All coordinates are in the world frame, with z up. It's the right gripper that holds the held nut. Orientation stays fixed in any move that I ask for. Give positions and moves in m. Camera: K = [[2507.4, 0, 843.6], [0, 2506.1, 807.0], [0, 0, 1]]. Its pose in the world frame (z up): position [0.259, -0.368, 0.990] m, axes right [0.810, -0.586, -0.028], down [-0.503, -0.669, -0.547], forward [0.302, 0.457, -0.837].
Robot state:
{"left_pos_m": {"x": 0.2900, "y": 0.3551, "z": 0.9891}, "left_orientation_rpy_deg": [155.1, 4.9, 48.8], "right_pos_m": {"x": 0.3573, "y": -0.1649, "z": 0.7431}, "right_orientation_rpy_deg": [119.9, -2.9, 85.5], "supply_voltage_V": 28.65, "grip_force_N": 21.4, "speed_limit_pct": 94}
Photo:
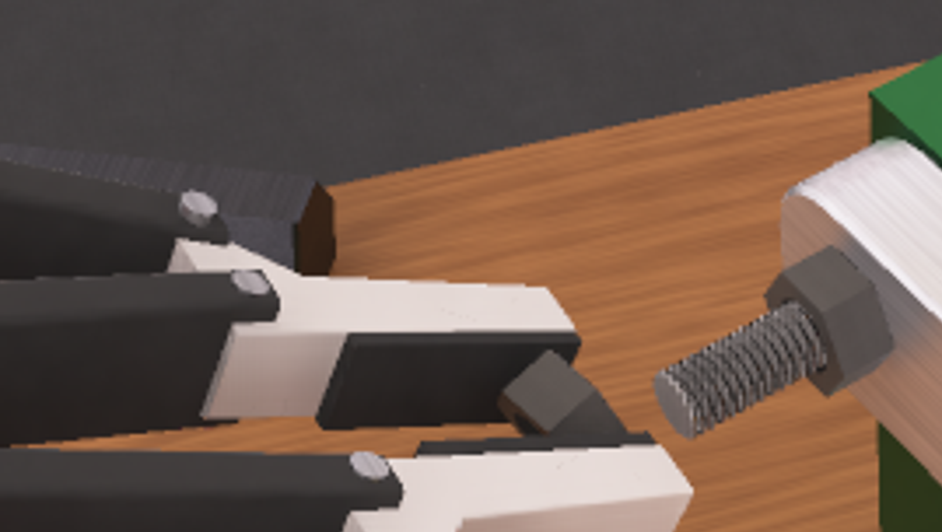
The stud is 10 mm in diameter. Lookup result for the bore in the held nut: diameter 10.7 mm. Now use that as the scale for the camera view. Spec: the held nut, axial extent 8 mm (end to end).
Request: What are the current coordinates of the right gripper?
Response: {"x": 0.3573, "y": -0.1649, "z": 0.7431}
